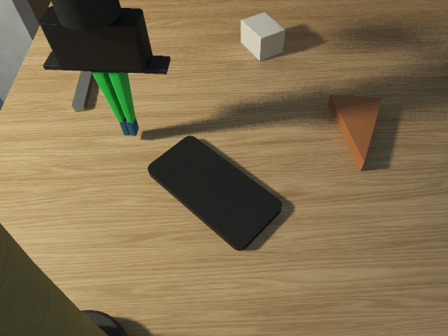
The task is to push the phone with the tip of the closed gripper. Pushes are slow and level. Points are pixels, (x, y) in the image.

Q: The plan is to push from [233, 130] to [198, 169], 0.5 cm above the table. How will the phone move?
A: It slides, and turns counterclockwise by about 20° (seen from above).
